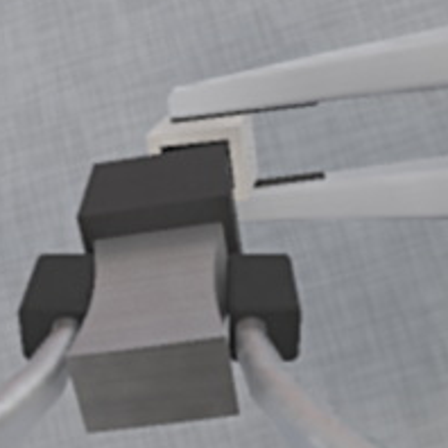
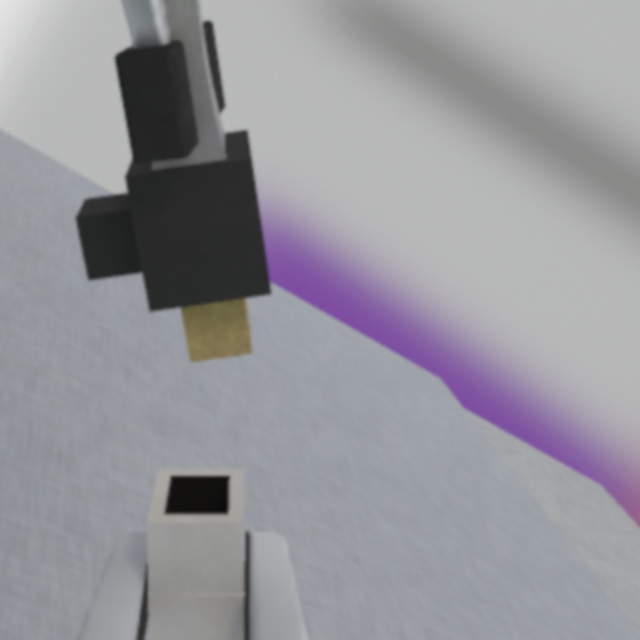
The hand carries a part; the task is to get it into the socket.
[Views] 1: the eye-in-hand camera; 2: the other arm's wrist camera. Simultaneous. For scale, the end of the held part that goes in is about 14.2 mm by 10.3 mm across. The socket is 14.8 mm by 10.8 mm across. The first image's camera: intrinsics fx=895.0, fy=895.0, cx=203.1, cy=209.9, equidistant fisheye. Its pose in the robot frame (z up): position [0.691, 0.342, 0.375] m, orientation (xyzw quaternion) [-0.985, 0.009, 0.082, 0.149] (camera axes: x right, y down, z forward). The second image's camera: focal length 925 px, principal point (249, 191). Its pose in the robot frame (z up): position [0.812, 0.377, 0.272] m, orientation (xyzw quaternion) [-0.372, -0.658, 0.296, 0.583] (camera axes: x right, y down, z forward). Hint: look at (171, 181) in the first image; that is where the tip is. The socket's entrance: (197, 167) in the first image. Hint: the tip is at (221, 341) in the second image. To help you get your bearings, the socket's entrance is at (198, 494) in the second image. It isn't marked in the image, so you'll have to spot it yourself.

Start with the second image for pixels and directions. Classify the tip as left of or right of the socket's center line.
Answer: Right
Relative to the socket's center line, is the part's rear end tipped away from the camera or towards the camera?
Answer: Towards
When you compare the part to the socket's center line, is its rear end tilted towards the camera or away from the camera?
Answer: Towards
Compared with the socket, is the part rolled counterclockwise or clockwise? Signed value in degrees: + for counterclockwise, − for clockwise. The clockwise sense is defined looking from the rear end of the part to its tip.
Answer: 1
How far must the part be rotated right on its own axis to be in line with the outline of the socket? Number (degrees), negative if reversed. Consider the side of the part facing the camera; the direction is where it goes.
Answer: -1
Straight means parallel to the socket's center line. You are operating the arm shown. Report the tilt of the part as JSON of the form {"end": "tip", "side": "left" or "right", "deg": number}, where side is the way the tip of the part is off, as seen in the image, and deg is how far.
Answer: {"end": "tip", "side": "right", "deg": 8}
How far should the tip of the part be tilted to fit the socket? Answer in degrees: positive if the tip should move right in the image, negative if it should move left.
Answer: -8°
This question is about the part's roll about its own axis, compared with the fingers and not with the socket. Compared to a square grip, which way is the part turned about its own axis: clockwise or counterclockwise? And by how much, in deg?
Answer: 9 degrees counterclockwise
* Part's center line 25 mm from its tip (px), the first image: (166, 241)
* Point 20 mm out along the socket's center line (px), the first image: (181, 192)
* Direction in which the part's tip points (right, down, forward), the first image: [0.00, -0.40, 0.92]
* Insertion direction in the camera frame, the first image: [0.14, -0.28, 0.95]
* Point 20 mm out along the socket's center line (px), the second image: (197, 384)
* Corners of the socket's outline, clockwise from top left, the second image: (170, 475), (230, 475), (228, 514), (163, 515)
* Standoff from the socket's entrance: 27.6 mm
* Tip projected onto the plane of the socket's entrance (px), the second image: (222, 493)
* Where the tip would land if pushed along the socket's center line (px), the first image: (194, 148)
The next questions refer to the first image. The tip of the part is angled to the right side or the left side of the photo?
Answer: It is angled to the left side.
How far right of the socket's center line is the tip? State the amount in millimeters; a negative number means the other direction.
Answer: -0.6
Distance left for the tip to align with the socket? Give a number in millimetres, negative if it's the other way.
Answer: -0.6
